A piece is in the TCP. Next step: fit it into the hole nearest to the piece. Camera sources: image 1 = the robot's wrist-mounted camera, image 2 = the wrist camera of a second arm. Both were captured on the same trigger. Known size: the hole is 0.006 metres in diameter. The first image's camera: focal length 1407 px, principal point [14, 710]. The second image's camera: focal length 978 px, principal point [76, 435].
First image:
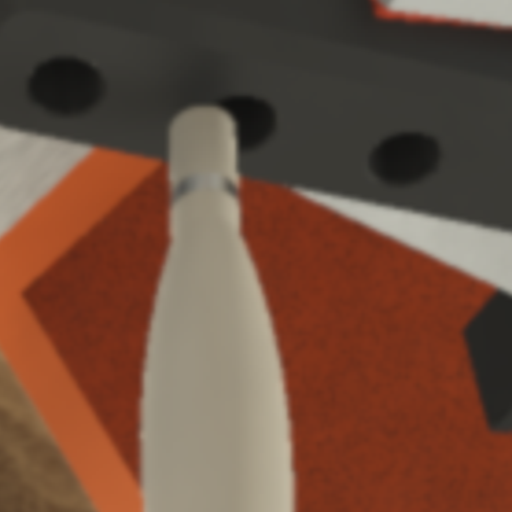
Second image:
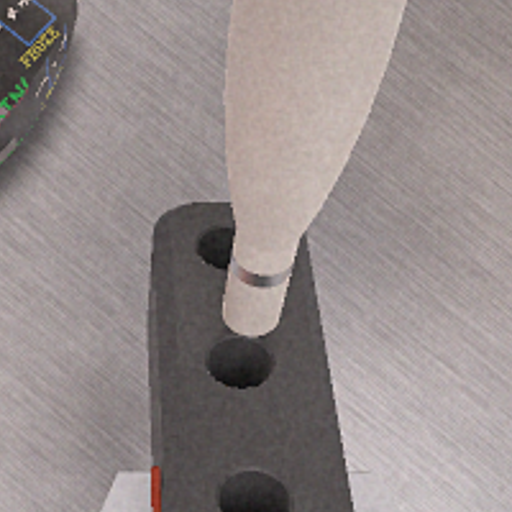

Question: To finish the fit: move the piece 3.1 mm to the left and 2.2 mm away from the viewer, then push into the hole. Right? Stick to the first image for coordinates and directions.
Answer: No. That move goes the wrong way. Move the piece 3.1 mm to the right and 2.2 mm away from the viewer. Then push it straight in.
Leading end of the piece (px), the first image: [201, 129]
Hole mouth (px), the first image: [239, 125]
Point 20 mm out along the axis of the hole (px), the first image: [241, 326]
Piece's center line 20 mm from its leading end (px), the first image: [210, 335]
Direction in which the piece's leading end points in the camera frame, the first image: [0.01, -0.94, 0.35]
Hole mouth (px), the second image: [240, 361]
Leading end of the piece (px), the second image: [250, 315]
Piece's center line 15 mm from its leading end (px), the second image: [276, 193]
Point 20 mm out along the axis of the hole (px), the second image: [272, 192]
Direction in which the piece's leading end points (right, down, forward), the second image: [0.01, 0.54, 0.84]
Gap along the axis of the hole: 2.2 mm
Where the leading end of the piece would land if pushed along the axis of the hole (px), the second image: [247, 330]
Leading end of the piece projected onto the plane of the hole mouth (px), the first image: [201, 107]
